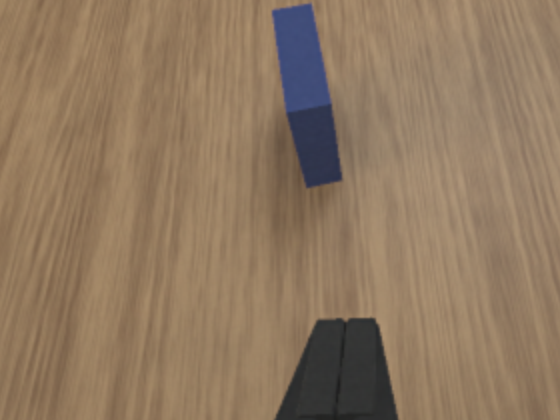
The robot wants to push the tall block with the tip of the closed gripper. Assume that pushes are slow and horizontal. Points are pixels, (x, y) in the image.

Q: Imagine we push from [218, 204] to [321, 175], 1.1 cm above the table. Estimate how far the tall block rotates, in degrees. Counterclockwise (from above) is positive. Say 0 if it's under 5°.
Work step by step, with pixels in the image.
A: In the image, it goes mostly right.
The center of mass is at [308, 99]. Projected to the push's height, it's at [314, 128].
The push's line passes below the center of mass.
Pushing right, below the center of mass, turns it counterclockwise.
Answer: 22
